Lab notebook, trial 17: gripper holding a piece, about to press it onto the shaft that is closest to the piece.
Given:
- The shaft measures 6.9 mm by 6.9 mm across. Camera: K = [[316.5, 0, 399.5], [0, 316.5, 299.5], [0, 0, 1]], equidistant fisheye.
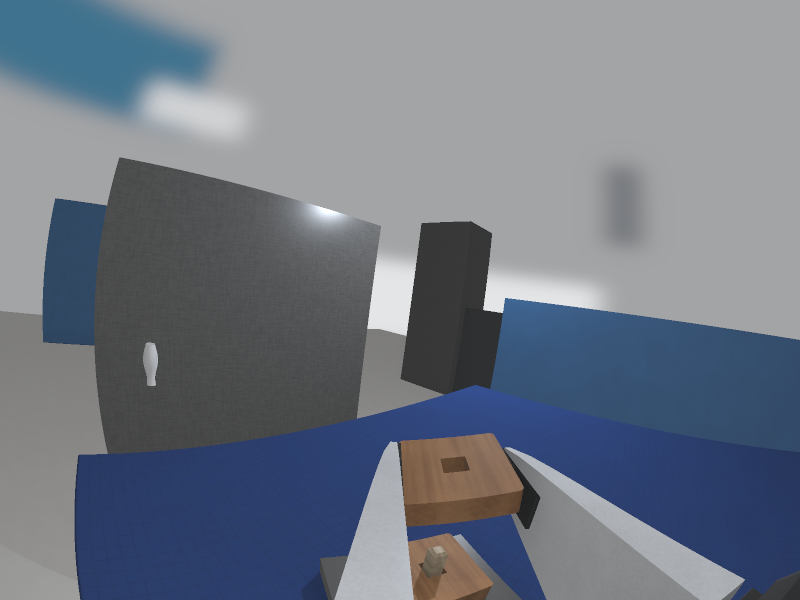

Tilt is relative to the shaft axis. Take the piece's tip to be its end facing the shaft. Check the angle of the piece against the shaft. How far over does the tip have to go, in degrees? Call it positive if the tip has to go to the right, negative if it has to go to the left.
-9°
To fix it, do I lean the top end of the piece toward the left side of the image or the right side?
Right side
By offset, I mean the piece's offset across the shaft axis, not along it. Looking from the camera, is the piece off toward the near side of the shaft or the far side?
Far side
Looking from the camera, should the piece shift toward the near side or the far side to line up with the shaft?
Near side
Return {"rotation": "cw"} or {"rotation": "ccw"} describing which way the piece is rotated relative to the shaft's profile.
{"rotation": "cw"}
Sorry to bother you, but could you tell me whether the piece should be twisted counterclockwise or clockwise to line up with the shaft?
Counterclockwise
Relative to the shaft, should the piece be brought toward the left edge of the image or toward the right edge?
It should be brought toward the right edge.
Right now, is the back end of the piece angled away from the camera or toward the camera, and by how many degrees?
Toward the camera, 7 degrees
